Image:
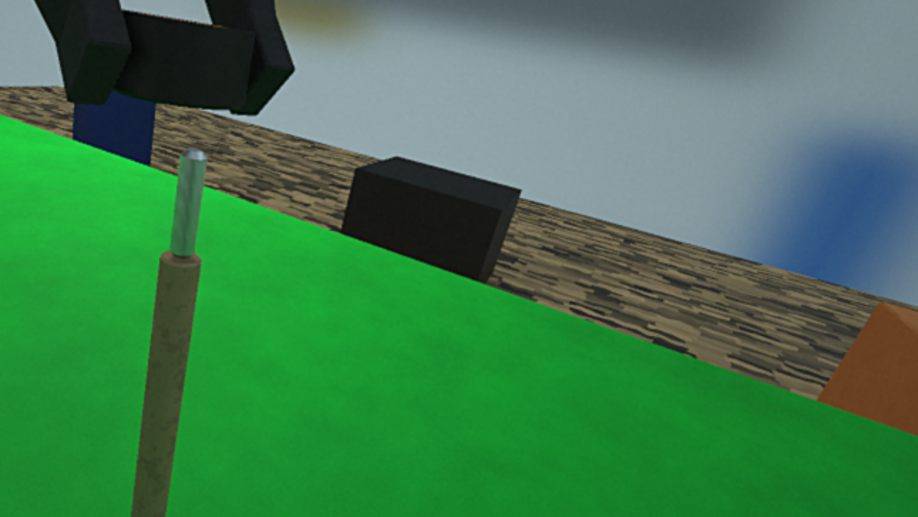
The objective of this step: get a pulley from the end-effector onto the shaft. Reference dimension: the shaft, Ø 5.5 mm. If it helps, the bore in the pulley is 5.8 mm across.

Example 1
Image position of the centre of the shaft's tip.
[194, 150]

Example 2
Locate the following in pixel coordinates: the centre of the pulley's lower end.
[176, 96]

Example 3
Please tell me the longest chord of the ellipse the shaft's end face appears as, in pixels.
15 px

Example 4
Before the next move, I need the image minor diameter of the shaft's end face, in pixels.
3 px

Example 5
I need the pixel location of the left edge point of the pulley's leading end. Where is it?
[106, 85]

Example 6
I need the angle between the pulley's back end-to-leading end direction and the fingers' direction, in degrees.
46.2°

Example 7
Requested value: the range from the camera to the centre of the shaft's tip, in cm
11.6 cm

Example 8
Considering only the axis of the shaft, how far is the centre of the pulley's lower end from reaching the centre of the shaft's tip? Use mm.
8 mm

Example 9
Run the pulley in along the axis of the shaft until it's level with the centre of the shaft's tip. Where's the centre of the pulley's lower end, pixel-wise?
[172, 130]

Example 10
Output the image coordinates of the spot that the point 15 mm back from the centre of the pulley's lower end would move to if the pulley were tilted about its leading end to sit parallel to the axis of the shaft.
[184, 24]

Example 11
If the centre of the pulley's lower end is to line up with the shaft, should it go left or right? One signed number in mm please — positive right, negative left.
5

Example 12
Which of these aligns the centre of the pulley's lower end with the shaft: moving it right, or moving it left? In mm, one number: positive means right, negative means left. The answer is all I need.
5

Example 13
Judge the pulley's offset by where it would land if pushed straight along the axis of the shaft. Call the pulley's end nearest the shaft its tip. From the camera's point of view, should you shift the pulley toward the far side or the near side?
The near side

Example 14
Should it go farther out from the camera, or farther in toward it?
Farther in toward the camera, 16 mm.

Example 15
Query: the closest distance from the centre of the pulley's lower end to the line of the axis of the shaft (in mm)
17 mm
